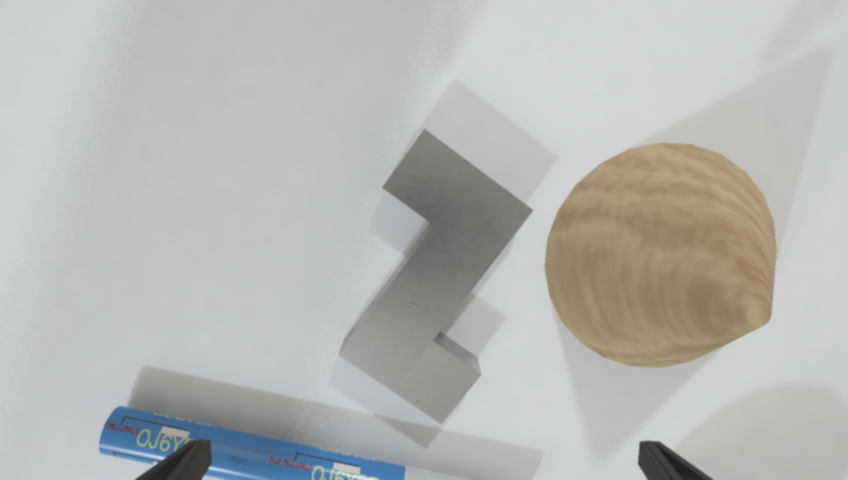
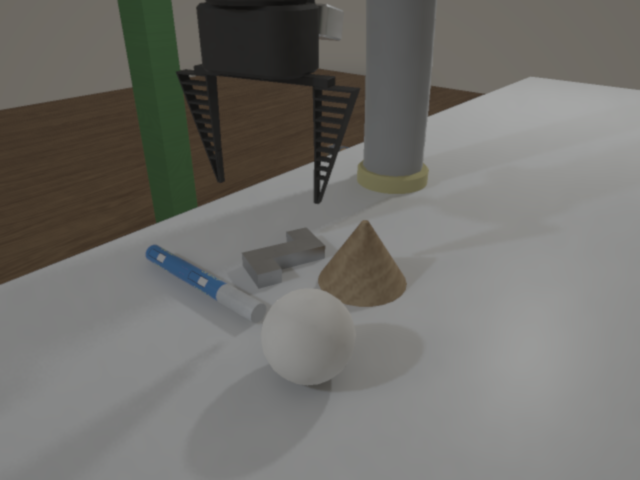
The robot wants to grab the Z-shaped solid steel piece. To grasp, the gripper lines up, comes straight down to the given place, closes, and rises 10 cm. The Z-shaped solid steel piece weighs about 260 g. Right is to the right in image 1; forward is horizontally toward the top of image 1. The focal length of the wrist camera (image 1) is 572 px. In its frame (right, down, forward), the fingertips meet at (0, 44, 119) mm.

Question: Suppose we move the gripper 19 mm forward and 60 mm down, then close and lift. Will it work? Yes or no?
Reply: No

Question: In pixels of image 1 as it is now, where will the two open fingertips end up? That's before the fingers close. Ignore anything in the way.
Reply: (279, 284) and (570, 285)

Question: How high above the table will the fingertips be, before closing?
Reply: 17 mm

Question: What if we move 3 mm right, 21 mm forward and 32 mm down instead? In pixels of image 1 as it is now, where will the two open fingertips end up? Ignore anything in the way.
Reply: (264, 307) and (610, 308)
